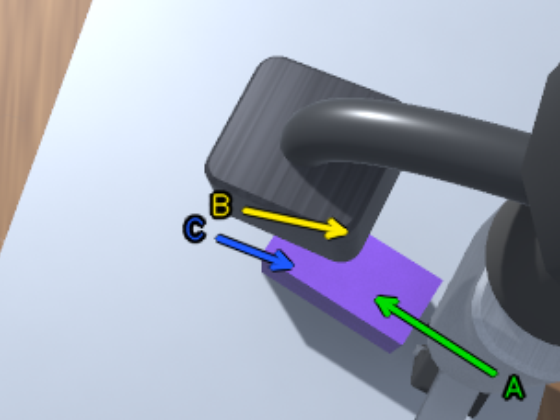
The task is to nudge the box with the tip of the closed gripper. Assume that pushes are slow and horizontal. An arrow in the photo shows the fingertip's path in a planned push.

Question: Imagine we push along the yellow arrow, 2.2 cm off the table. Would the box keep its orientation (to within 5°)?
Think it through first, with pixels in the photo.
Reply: The push goes from [245, 210] to [343, 231].
In the photo, it goes mostly right.
The center of mass is at [347, 276].
The push's line passes above the center of mass.
Pushing right, above the center of mass, turns it clockwise.
Answer: No.
